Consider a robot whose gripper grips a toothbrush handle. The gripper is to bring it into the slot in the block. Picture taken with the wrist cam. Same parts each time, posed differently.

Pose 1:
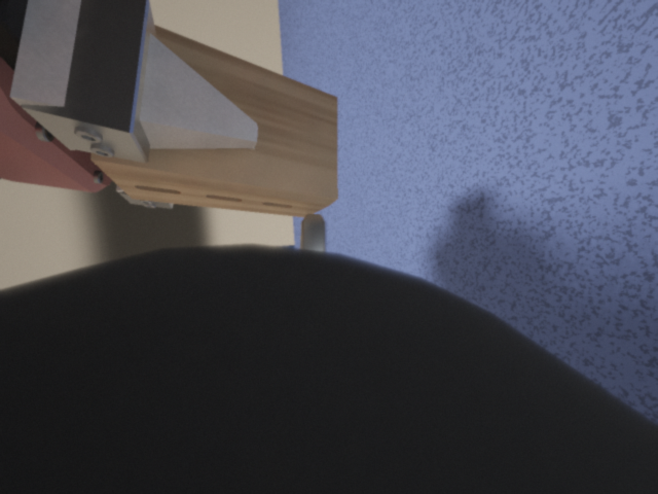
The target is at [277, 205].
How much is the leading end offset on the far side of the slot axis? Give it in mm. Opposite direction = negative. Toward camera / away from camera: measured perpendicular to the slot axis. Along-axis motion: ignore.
5.5
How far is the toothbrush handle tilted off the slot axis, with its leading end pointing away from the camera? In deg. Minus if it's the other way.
3.1
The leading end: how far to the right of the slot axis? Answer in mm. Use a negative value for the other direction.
16.4
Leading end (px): [314, 214]
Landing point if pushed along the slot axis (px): [314, 209]
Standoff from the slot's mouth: 2.4 mm

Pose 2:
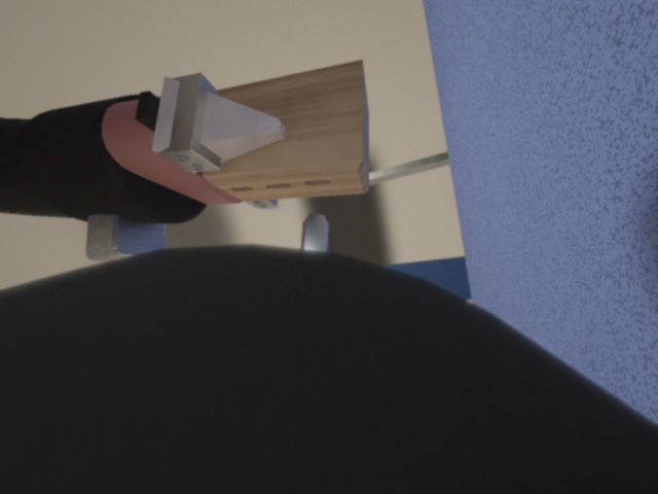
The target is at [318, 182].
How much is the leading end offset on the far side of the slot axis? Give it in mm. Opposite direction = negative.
-1.7
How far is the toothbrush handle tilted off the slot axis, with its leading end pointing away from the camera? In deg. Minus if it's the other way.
0.8
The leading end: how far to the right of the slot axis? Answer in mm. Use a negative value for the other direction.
-0.5
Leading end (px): [316, 214]
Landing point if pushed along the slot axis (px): [317, 181]
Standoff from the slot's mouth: 16.6 mm

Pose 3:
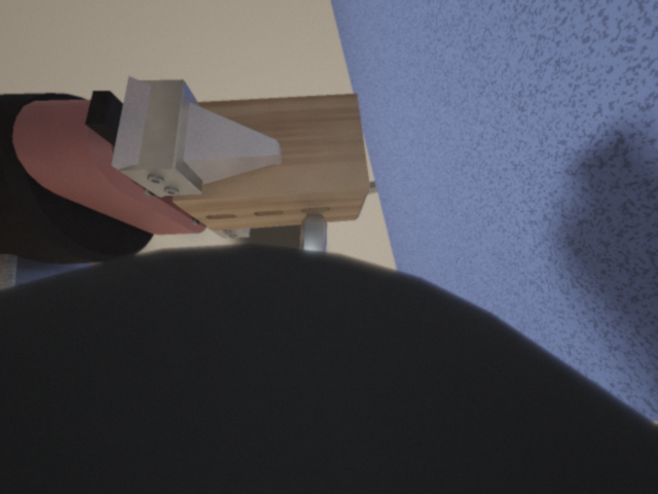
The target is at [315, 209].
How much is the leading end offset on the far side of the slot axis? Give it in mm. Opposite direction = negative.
3.6
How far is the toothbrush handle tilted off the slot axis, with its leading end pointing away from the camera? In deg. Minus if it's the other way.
-5.4
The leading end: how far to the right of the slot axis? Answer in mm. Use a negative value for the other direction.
-0.8
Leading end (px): [314, 214]
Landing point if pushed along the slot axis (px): [314, 212]
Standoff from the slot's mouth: 0.9 mm

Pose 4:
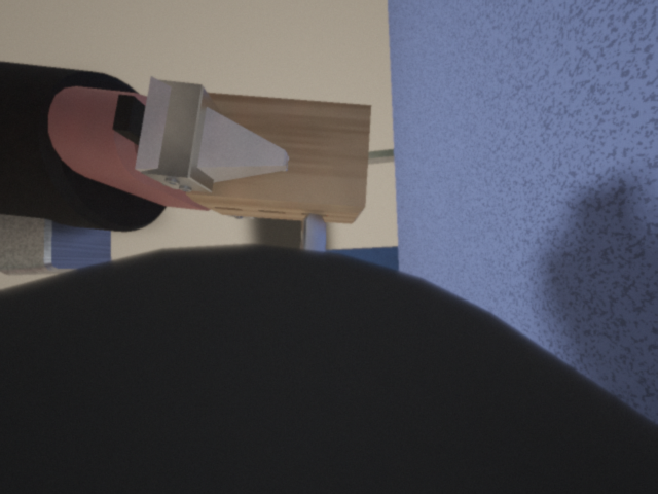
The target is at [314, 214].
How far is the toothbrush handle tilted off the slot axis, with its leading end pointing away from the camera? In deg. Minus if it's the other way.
4.4
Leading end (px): [314, 214]
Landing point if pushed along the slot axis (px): [314, 212]
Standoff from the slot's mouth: 1.1 mm
